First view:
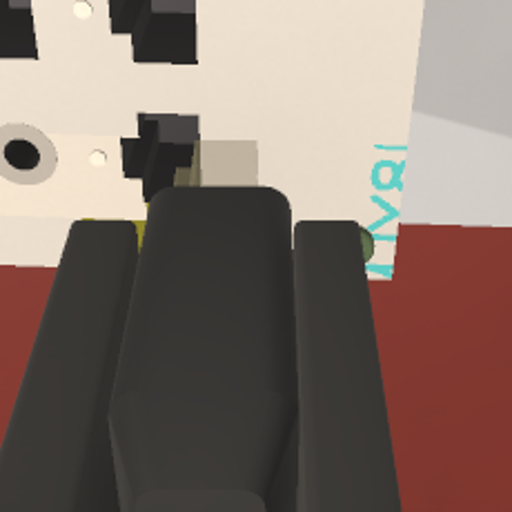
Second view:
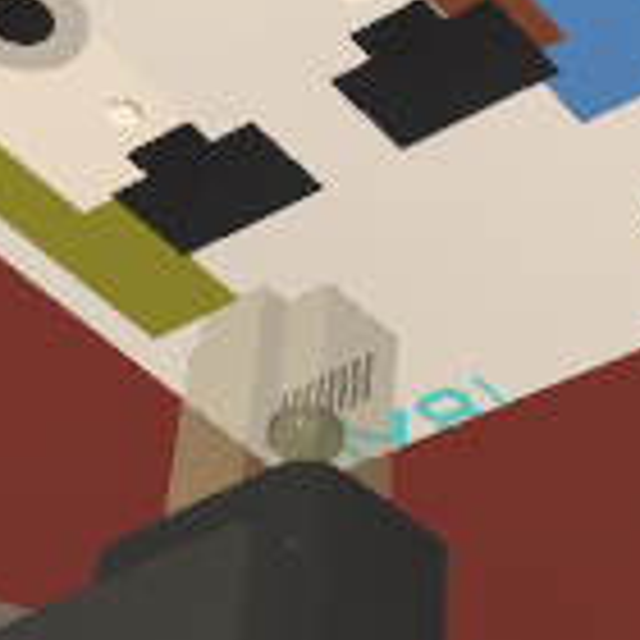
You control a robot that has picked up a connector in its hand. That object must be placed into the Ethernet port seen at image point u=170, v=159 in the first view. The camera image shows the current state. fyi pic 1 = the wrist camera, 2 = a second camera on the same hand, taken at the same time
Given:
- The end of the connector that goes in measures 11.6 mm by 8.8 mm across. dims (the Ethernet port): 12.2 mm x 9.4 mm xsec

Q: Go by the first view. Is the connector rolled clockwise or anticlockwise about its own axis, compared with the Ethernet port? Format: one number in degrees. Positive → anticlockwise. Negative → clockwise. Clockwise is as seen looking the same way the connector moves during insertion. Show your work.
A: Across its tip, its midline runs from (187, 186) to (266, 186)
Matched to the Ethernet port, that would run from (187, 185) to (266, 186)
So it's rolled about 1° anticlockwise
Final answer: 1
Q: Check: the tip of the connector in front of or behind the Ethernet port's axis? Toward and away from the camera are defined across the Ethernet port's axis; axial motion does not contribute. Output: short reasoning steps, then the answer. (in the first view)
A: The first view: tip at (227, 186), Ethernet port at (170, 159)
The second view: tip at (293, 342), Ethernet port at (217, 191)
Let g be the gap along the axis, d the offset away from the first view's camera, and s the offset to the right in the first view
s ≈ 7.0 mm
In the first view it looks 1.3 mm out along the axis: 0.52 g + 0.85 d - 0.05 s = 1.3
In the second view it looks 8.3 mm out along the axis: 0.74 g + 0.42 d + 0.53 s = 8.3
Solving: g = 7.8 mm, d = -2.8 mm
Final answer: In front
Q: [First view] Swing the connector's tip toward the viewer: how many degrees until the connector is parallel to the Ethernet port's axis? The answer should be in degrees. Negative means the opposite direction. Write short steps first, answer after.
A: If it were straight, the connector would be seen about 32° from end-on
It's seen about 30° from end-on
Its tail end leans 32 - 30 = 2° toward the viewer, so its tip points away from the viewer
Final answer: 2
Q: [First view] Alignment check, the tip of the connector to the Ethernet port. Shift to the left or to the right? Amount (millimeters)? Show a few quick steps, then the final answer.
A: Tip at (227, 186), Ethernet port at (170, 159)
Gap along the axis ≈ 7.9 mm
Pushed straight in, it lands at (232, 151)
Its miss has a component of 59.2 px to the right
Scale that way ≈ 8.49 px/mm
Offset = 59.2 / 8.49 = 7.0 mm
Final answer: 7.0 mm left
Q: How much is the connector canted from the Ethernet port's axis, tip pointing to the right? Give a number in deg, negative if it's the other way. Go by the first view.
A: -2
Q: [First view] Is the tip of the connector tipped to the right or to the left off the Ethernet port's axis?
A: Left
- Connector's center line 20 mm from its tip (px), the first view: (219, 293)
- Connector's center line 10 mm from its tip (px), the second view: (279, 476)
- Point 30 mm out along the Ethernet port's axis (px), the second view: (128, 603)
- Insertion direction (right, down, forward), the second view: [0.06, -0.67, 0.74]
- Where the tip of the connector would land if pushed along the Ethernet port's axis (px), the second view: (308, 248)
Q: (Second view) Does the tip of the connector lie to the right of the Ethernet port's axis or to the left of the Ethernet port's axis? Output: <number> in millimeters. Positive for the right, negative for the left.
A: 6.5
